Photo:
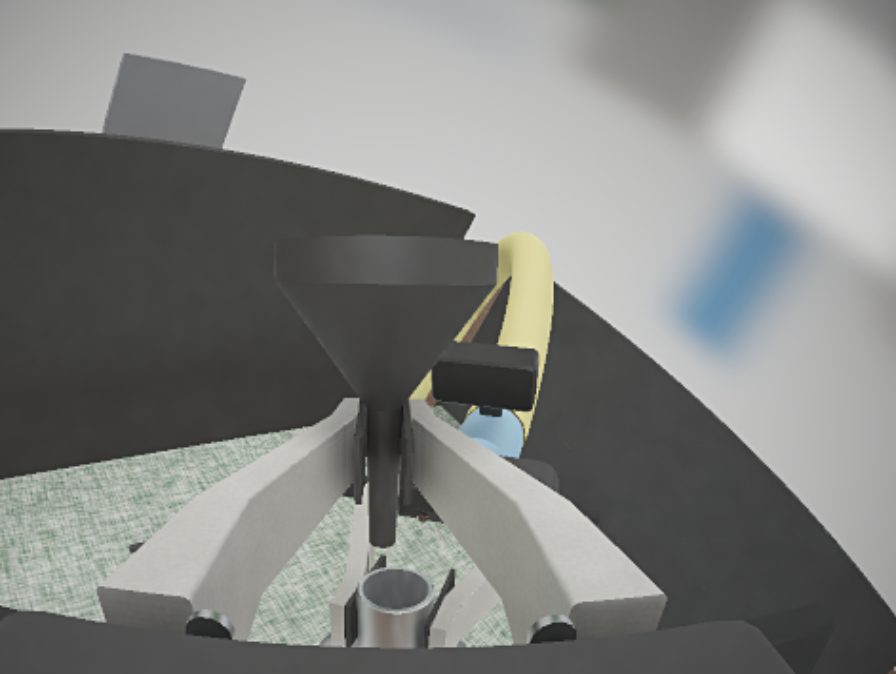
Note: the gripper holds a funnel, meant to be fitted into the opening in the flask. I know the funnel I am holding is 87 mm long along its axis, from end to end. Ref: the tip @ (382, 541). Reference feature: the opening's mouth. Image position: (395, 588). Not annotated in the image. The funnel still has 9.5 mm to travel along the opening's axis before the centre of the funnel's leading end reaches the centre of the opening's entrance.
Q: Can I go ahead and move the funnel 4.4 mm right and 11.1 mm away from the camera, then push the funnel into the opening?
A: Not yet. That move goes the wrong way. Shift the funnel 4.4 mm right and 11.1 mm toward the camera. Then slide it straight in.

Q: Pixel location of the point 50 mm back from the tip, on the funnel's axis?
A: (384, 380)

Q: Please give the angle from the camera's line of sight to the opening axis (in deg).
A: 53°

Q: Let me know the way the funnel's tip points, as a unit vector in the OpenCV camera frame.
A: [-0.01, 0.94, 0.33]

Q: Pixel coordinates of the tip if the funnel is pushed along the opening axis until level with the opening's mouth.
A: (381, 566)

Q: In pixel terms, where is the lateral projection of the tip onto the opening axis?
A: (396, 561)

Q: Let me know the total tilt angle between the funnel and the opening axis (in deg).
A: 0°

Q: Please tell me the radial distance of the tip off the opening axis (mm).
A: 12.0 mm
